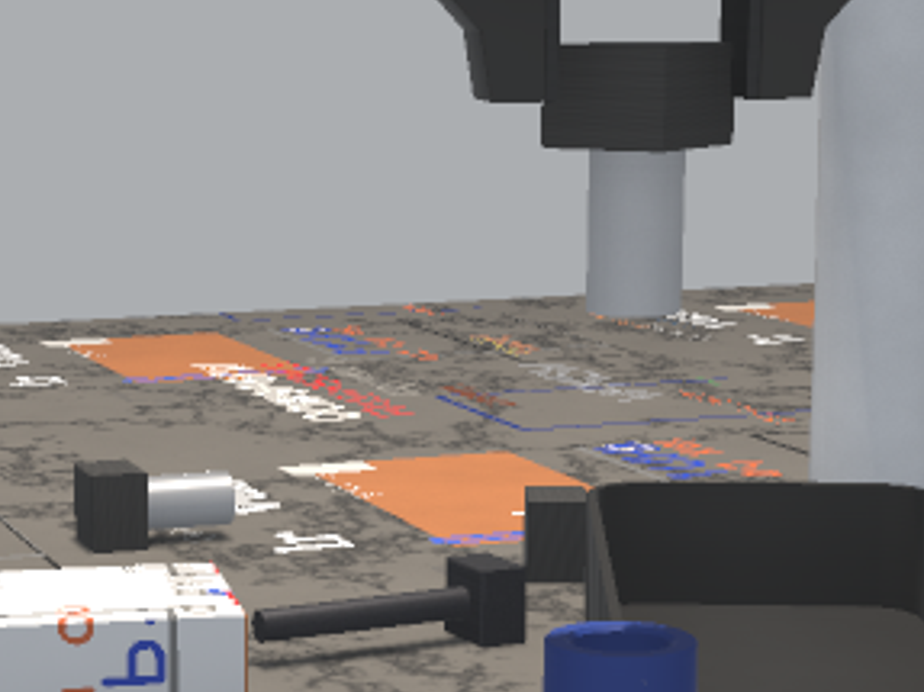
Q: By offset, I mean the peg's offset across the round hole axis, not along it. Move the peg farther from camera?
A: No
